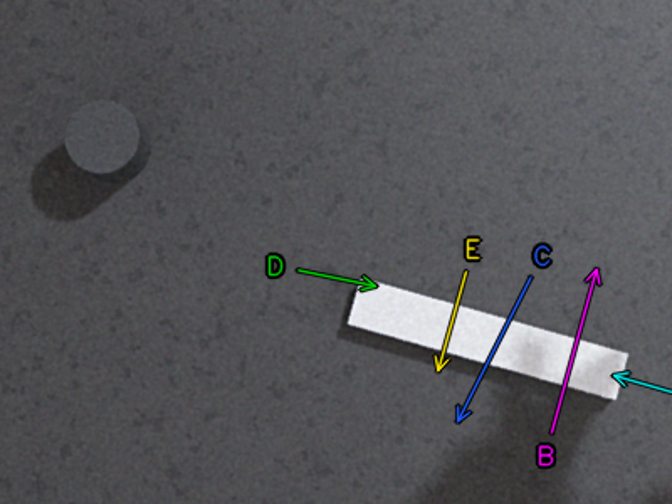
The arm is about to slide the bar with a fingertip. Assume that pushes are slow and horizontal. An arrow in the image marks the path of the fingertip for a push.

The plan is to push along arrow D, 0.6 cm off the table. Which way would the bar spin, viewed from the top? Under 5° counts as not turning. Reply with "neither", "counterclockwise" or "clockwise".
neither
